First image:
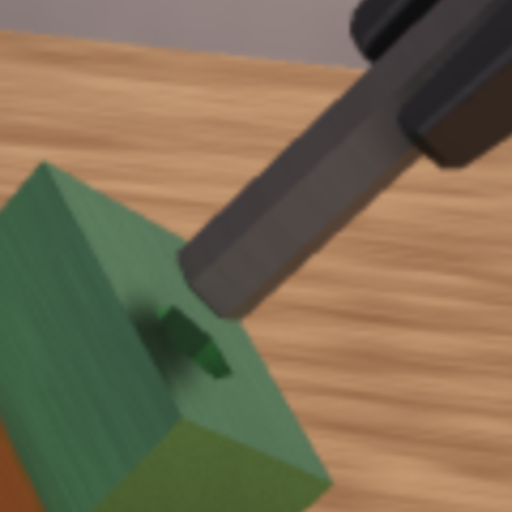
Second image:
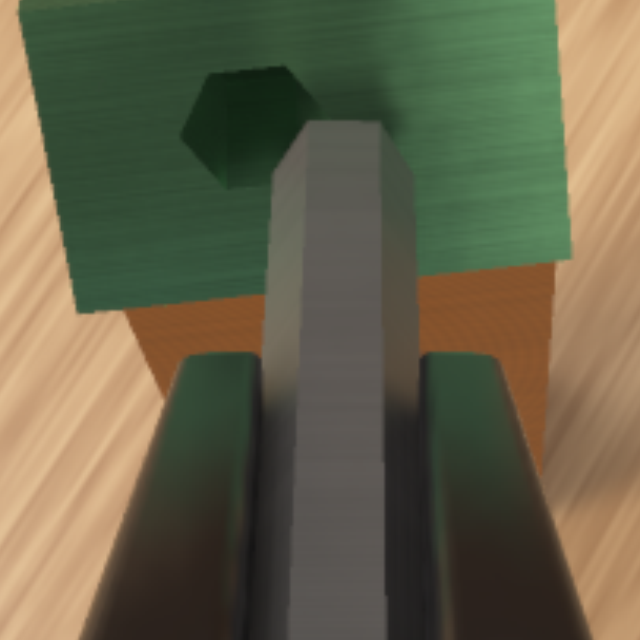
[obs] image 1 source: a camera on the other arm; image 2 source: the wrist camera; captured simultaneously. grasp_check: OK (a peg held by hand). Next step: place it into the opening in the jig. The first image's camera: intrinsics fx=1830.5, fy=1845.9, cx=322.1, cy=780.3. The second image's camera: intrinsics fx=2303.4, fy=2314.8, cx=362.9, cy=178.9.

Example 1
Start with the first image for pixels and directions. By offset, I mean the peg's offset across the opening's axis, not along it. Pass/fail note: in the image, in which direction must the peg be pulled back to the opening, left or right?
Right
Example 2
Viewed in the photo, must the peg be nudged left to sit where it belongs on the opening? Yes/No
No
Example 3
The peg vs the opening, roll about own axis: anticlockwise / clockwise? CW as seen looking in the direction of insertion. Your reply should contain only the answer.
clockwise
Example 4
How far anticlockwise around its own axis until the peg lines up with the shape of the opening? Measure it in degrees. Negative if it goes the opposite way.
7
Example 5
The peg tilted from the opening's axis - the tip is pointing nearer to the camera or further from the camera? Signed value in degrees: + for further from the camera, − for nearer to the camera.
1
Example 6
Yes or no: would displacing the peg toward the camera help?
Yes
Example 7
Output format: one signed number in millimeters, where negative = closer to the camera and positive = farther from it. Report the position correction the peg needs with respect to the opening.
-6
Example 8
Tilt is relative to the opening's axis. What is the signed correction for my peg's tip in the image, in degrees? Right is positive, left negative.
3°
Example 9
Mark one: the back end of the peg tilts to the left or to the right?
right
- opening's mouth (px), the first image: (194, 342)
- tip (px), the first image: (206, 290)
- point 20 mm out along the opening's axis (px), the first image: (326, 205)
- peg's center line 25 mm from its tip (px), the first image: (378, 129)
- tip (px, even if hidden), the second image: (343, 169)
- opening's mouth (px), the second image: (255, 128)
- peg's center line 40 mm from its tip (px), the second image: (338, 537)
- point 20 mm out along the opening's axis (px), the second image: (256, 276)
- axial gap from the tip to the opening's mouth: 3 mm
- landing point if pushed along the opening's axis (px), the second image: (342, 149)
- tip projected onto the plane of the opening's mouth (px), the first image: (187, 309)
